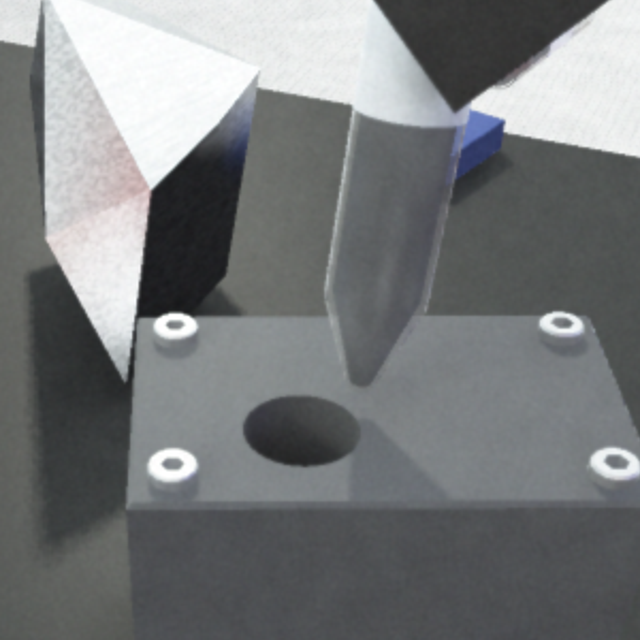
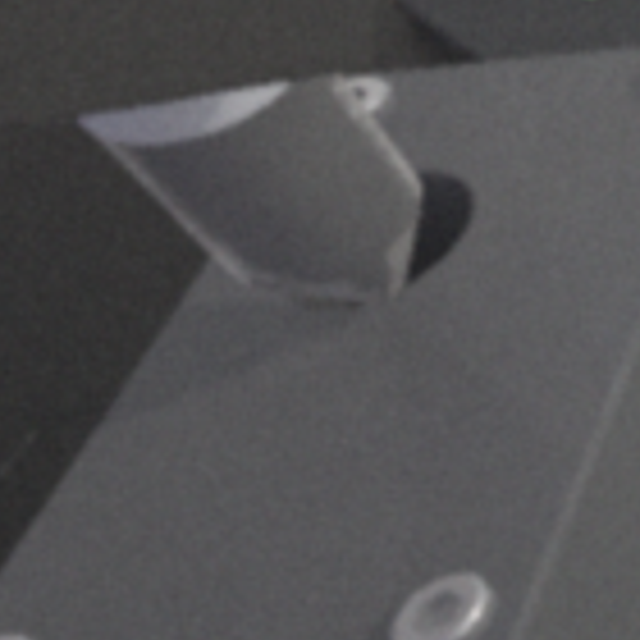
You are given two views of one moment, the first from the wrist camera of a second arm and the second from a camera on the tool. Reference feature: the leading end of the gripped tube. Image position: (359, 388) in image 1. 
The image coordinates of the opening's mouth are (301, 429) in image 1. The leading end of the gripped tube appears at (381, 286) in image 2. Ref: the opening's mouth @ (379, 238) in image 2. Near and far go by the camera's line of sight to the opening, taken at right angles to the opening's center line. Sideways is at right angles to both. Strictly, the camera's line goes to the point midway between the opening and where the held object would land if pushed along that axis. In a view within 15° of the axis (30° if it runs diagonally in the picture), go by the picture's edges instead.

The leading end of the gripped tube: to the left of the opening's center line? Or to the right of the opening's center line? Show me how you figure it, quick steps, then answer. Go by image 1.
Leading end at (359, 388), opening at (301, 429)
Gap along the axis ≈ 2.7 mm
Pushed straight in, it lands at (357, 406)
Its miss has a component of 52.8 px to the right
Scale that way ≈ 7.87 px/mm
Offset = 52.8 / 7.87 = 6.7 mm
=> Right
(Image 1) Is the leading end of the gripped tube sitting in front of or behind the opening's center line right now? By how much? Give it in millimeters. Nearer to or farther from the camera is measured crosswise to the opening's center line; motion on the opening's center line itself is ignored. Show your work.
Image 1: leading end at (359, 388), opening at (301, 429)
Image 2: leading end at (381, 286), opening at (379, 238)
Let g be the gap along the axis, d the offset away from image 1's camera, and s the offset to the right in image 1
s ≈ 6.7 mm
In image 1 it looks 5.6 mm out along the axis: 0.8 g + 0.59 d - 0.02 s = 5.6
In image 2 it looks -3.5 mm out along the axis: 0.77 g - 0.53 d - 0.36 s = -3.5
Solving: g = 2.7 mm, d = 6.0 mm
=> 6.0 mm behind
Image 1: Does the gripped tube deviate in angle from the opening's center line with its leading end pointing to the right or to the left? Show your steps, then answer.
Leading end at (359, 388)
30 mm back along its center line: (405, 137)
If it were straight, that would be at (386, 154)
The difference has a component of 18.2 px to the right
At about 9.17 px/mm, that's 18.2 / 9.17 = 2.0 mm
Its upper end leans asin(2.0 / 30) = 4° that way, so its leading end points to the left
=> Left
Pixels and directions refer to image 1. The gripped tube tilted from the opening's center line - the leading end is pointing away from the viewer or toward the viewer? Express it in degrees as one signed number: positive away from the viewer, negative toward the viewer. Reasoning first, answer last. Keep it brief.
If it were straight, the gripped tube would be seen about 56° from end-on
It's seen about 67° from end-on
Its upper end leans 67 - 56 = 11° away from the viewer, so its leading end points toward the viewer
=> -11
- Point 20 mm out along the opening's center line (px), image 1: (312, 285)
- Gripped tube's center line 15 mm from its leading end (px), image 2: (304, 196)
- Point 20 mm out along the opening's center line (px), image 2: (238, 100)
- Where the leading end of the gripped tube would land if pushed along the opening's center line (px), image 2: (399, 303)
